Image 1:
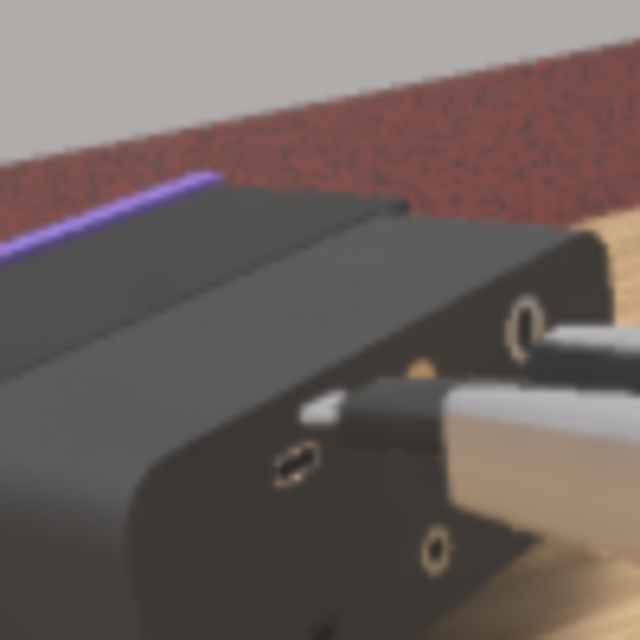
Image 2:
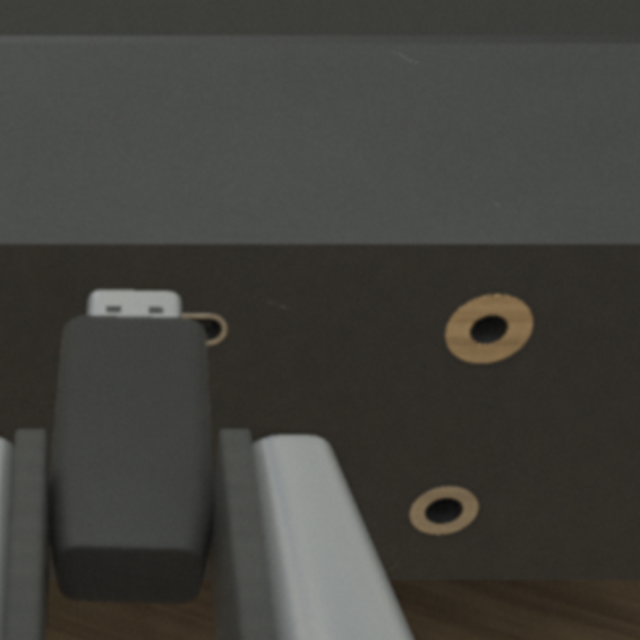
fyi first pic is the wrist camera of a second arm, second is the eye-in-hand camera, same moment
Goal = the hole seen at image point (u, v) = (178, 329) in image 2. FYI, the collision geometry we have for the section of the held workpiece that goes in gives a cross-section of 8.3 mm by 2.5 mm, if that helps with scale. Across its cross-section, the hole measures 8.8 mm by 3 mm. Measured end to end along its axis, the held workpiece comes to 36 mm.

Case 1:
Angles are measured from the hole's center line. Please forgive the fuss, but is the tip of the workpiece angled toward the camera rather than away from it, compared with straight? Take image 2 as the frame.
No

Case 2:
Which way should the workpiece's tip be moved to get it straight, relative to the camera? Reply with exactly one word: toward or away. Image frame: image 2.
toward

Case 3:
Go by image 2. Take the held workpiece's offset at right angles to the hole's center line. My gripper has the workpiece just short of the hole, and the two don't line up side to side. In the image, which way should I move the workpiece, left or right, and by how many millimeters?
Right, 3.9 mm

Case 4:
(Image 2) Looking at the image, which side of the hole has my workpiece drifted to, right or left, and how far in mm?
Left, 3.9 mm

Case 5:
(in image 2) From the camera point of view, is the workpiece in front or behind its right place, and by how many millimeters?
In front, 10.5 mm

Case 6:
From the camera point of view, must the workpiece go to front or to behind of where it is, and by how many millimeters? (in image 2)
To behind, 10.5 mm

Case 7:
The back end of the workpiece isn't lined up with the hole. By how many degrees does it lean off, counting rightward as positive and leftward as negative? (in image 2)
-1.8°
